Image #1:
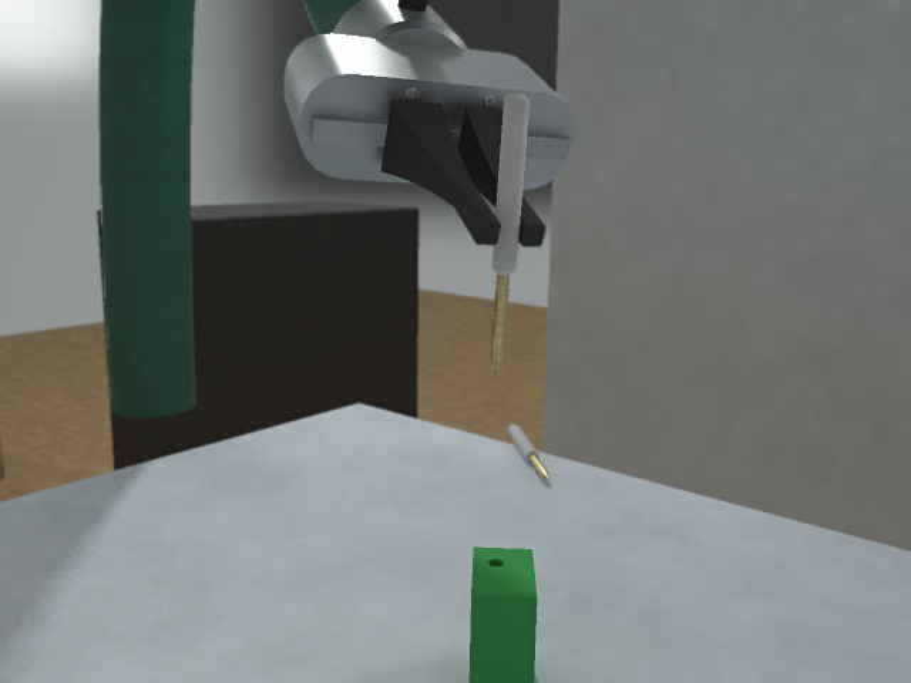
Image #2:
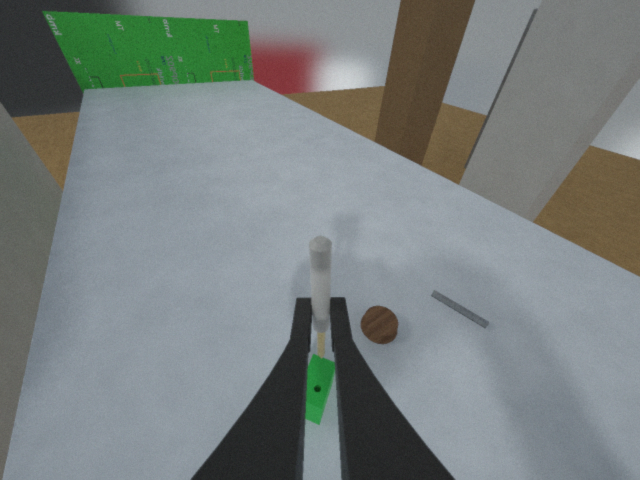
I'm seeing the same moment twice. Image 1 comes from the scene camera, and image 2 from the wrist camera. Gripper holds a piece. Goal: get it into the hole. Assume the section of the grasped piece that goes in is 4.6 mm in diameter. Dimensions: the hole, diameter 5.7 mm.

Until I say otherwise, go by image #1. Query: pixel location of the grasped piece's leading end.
(495, 375)
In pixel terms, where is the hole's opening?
(495, 562)
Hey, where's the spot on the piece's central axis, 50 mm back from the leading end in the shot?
(506, 236)
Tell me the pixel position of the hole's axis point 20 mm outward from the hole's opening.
(497, 511)
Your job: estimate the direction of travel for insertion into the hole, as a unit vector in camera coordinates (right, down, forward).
[-0.02, 0.98, 0.21]
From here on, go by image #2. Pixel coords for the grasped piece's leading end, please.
(321, 358)
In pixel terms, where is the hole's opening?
(317, 388)
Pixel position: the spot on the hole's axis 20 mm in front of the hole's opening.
(318, 378)
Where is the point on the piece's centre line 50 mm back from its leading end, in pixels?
(320, 313)
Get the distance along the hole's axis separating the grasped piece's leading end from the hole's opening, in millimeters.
69.7 mm
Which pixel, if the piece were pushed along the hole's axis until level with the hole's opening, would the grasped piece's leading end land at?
(317, 396)
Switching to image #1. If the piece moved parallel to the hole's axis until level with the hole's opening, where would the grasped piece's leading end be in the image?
(490, 555)
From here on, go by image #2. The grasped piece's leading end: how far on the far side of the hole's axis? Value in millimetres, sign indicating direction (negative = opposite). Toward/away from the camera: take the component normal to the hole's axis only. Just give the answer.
-6.4
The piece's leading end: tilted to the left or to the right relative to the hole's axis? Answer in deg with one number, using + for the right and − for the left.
+3
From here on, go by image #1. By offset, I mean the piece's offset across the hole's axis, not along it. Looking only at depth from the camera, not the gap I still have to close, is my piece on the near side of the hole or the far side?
It's on the far side.
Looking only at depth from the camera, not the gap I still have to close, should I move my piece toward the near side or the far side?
Toward the near side.
